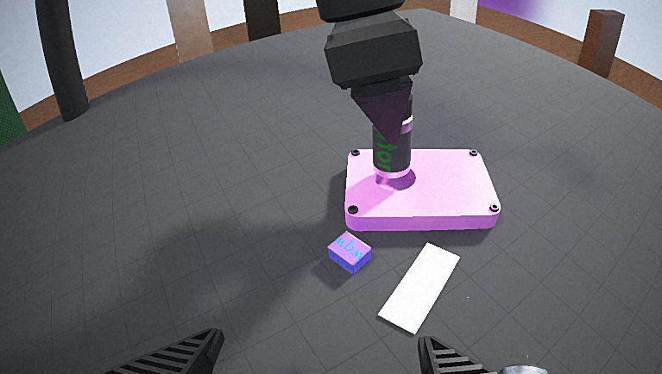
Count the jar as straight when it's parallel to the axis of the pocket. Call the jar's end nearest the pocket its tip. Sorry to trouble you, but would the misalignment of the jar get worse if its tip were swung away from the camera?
No

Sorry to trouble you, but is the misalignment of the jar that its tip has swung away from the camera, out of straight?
No

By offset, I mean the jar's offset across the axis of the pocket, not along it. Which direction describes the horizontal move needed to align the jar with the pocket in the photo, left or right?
Right

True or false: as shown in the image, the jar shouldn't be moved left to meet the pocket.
True

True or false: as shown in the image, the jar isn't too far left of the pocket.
False
